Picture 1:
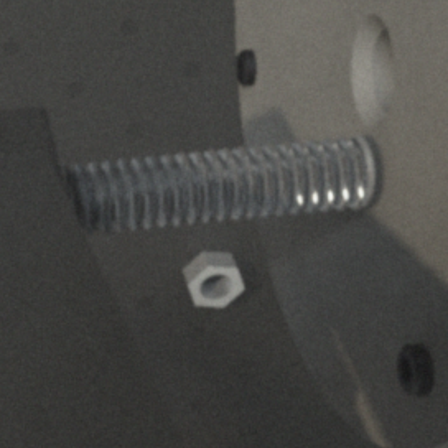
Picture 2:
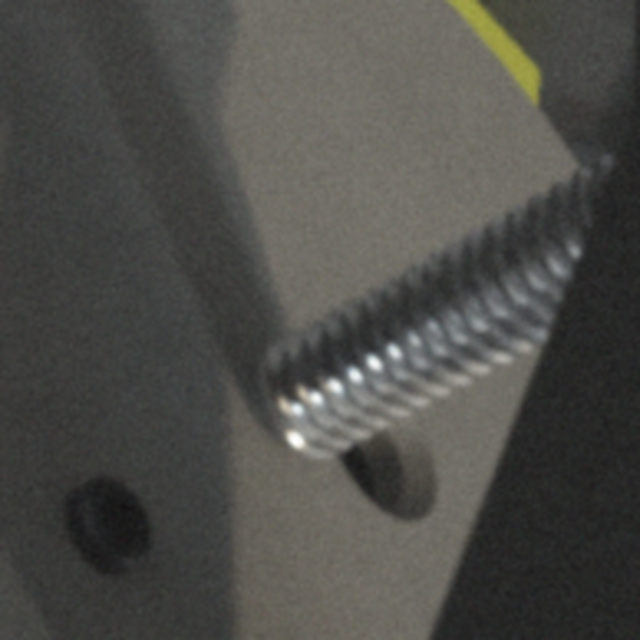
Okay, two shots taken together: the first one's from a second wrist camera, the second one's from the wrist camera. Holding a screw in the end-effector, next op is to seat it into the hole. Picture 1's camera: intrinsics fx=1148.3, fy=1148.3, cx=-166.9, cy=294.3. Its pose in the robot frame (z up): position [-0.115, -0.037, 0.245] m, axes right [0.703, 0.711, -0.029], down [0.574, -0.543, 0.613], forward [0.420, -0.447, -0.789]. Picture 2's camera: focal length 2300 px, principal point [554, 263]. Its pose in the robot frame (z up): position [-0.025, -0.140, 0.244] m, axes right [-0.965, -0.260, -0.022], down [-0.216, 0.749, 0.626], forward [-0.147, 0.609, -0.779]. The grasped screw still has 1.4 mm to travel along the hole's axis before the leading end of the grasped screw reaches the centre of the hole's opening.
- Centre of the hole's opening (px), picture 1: [371, 71]
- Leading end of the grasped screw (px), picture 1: [361, 171]
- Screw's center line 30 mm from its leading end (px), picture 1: [74, 200]
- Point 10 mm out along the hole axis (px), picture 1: [273, 80]
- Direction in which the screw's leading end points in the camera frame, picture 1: [0.99, -0.09, -0.07]
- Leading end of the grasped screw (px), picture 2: [298, 403]
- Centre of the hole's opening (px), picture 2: [380, 439]
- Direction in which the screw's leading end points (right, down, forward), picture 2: [-0.80, 0.44, 0.41]
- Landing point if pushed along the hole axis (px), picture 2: [281, 412]
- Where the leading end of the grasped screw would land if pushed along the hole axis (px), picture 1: [375, 170]

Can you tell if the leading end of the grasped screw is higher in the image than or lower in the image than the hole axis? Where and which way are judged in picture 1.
Lower

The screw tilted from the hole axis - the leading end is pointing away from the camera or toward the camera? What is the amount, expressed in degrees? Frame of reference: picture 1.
Away, 1°

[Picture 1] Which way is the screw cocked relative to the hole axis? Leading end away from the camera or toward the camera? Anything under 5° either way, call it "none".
none
